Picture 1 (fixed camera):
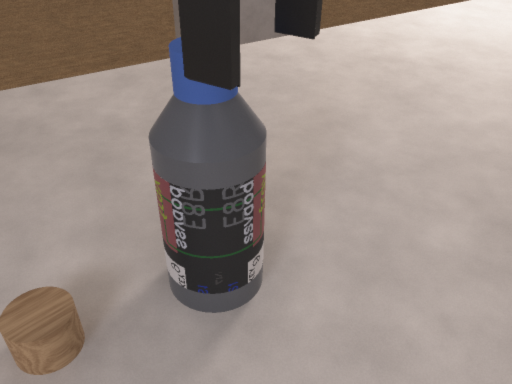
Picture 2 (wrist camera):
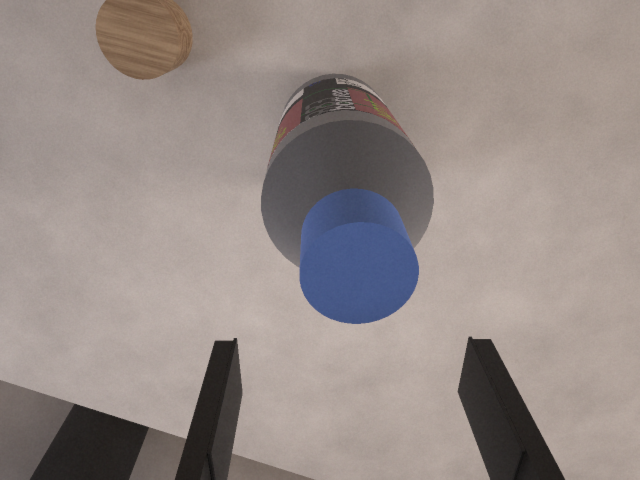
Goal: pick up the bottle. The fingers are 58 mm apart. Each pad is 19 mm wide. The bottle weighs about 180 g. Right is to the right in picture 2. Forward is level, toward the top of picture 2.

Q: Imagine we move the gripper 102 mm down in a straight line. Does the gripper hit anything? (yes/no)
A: no
